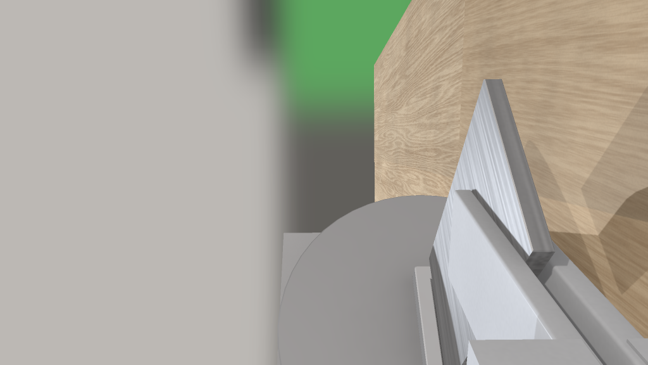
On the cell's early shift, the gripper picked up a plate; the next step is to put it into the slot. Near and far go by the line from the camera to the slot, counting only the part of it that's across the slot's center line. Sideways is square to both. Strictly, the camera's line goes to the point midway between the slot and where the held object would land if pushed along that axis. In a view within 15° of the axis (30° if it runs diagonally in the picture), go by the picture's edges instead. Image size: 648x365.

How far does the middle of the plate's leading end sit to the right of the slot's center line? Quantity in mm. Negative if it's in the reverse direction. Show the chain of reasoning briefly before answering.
Tip at [443, 318], slot at [447, 337]
Gap along the axis ≈ 14.5 mm
Pushed straight in, it lands at [435, 336]
Its miss has a component of 10.6 px to the left
Scale that way ≈ 3.27 px/mm
Offset = 10.6 / 3.27 = 3.2 mm
Answer: -3.2
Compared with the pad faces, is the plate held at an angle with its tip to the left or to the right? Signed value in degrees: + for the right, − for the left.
0
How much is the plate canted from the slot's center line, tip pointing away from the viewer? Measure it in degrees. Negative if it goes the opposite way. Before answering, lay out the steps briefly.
Tip at [443, 318]
50 mm back along its center line: [481, 231]
If it were straight, that would be at [481, 229]
The difference has a component of 1.7 px toward the viewer
At about 3.64 px/mm, that's 1.7 / 3.64 = 0.5 mm
Its tail end leans asin(0.5 / 50) = 1° that way, so its tip points away from the viewer
Answer: 1
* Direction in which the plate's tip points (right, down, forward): [0.02, 0.61, 0.80]
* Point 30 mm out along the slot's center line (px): [466, 297]
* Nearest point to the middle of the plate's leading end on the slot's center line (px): [455, 319]
